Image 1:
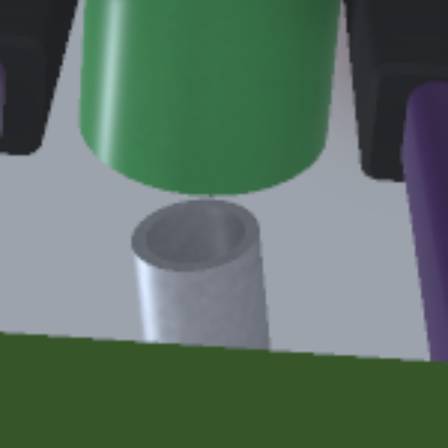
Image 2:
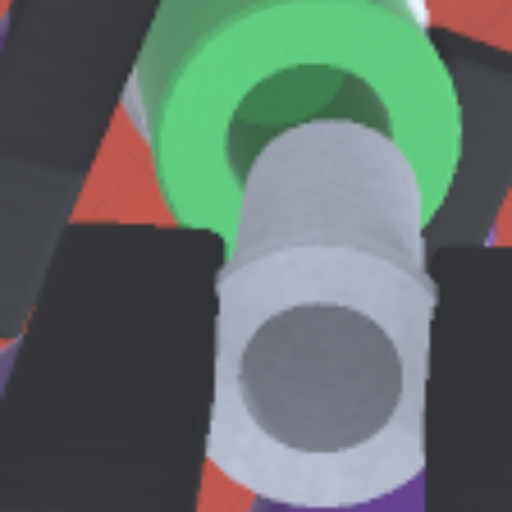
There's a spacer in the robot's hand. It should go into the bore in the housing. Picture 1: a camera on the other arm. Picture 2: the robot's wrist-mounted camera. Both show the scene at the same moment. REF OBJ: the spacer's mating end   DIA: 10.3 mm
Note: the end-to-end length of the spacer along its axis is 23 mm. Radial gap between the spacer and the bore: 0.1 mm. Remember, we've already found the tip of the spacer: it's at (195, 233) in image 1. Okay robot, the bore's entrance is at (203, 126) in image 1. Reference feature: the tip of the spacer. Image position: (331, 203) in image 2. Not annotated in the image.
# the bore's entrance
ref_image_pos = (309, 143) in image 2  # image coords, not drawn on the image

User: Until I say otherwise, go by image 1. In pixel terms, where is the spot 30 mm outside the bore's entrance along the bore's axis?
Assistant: (179, 441)

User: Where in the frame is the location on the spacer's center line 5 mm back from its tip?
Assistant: (201, 289)

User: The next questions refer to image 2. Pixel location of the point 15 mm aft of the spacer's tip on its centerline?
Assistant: (324, 311)

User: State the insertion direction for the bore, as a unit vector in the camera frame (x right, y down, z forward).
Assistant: [-0.16, -0.27, 0.95]

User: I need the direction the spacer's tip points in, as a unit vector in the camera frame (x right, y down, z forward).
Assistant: [0.00, -0.26, 0.97]

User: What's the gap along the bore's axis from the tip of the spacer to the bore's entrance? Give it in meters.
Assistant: 0.0098 m

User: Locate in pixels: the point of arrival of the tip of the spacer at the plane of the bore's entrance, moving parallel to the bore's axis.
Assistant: (309, 143)

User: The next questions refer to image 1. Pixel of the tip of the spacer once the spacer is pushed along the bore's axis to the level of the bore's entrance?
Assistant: (203, 126)

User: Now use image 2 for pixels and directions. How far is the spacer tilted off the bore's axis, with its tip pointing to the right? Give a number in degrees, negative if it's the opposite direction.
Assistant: 9

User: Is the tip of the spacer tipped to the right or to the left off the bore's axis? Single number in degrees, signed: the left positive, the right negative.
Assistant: -9

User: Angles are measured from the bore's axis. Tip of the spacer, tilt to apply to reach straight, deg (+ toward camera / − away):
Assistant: 4°

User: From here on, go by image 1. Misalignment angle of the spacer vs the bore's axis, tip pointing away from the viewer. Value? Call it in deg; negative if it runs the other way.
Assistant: 3

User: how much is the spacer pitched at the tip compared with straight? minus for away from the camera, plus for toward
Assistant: -3°

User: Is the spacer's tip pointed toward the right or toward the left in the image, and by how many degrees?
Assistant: Toward the left, 9°

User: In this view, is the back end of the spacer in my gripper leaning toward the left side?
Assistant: No
